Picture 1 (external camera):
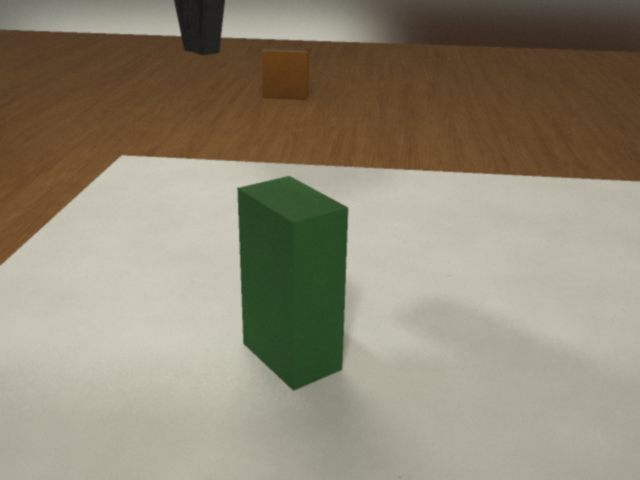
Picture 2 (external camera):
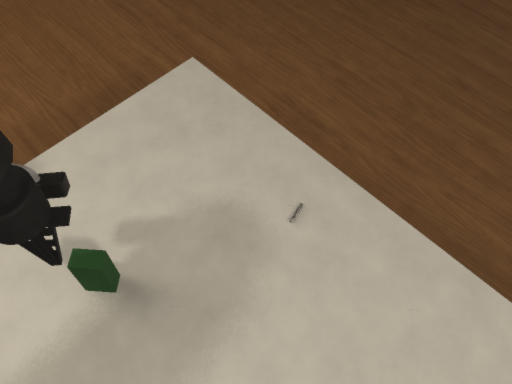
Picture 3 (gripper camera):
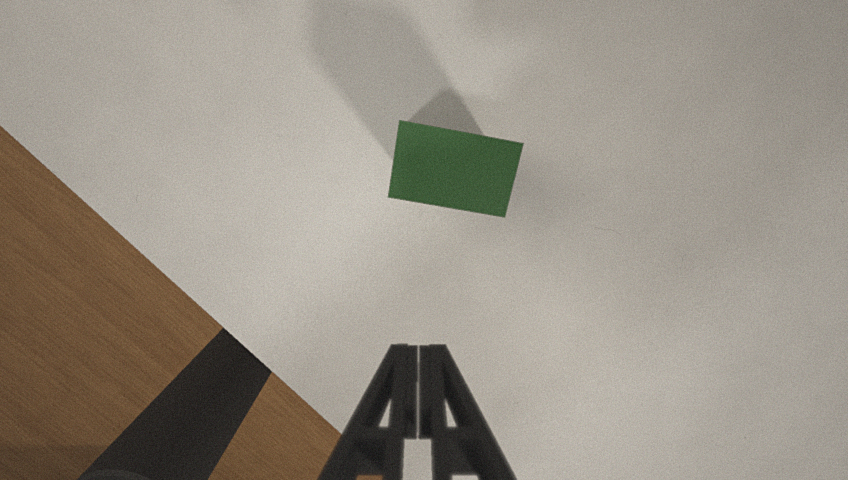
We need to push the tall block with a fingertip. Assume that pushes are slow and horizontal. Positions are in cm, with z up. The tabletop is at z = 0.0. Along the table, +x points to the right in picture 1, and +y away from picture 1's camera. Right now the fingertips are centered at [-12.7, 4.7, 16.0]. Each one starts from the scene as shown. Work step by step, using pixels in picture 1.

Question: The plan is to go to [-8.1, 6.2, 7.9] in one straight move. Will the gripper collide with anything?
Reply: Path of the gripper's tip: [201, 51] to [313, 220]
Height above the table: 16.0 cm to 7.9 cm
After 8.2 cm, a finger hits the tall block at [292, 201].
Answer: Yes.

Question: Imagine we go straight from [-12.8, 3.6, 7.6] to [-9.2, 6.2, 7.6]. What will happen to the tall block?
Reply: Center of mass: [291, 281]
Path: [206, 248] to [289, 225]
The push is 7.6 cm up, and the edge of the base is 1.5 cm past the center of mass.
Tipping takes table friction over about 0.2, and most tables have more.
Answer: It starts to tip over.
